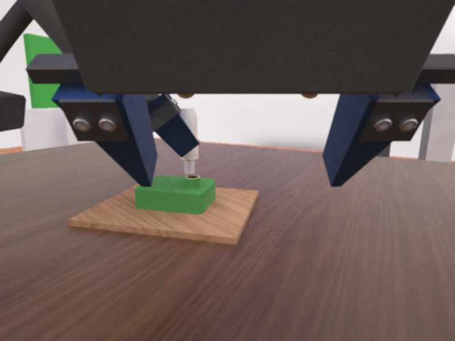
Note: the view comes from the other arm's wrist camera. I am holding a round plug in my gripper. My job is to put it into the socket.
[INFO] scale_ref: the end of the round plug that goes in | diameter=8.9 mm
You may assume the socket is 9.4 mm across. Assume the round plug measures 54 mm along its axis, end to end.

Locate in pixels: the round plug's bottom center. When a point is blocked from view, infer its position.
(189, 174)
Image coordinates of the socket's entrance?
(192, 177)
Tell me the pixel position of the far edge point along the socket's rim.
(192, 175)
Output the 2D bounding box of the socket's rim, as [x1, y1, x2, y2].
[186, 175, 198, 178]
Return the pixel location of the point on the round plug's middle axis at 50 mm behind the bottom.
(188, 113)
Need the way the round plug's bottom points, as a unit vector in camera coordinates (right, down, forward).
[-0.01, 0.96, 0.26]
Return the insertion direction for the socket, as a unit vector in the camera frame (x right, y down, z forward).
[-0.02, 0.98, 0.22]
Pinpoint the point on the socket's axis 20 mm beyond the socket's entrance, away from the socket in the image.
(192, 153)
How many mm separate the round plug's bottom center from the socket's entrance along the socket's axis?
2.2 mm
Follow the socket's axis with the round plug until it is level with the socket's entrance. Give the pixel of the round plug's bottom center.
(189, 177)
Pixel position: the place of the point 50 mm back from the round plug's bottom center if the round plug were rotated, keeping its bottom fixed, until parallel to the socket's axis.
(189, 113)
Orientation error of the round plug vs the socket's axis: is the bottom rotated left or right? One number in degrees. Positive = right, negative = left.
1
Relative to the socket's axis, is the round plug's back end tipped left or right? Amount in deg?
left, 1°
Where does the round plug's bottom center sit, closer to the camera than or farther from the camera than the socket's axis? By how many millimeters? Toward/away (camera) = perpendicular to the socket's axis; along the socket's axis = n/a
Hard to tell from this view: probably between 7.0 mm closer and 8.0 mm farther. I'd look again from closer, or from another side.
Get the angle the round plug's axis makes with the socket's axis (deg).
3°
